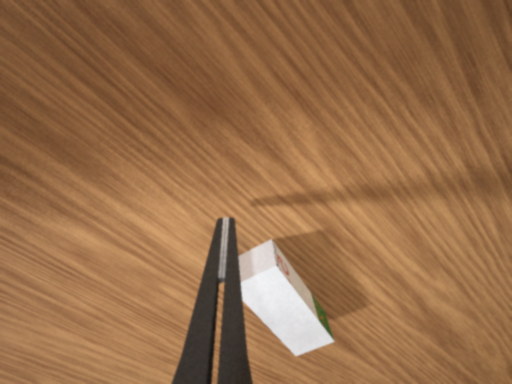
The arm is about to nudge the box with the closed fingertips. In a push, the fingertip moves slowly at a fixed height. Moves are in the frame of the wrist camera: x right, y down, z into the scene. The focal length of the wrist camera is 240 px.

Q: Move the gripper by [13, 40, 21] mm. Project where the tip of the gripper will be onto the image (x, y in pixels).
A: [252, 284]

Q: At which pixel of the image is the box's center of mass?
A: [284, 301]

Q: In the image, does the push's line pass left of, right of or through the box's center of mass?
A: Left of it

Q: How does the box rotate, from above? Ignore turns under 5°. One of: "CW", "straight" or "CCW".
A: CCW
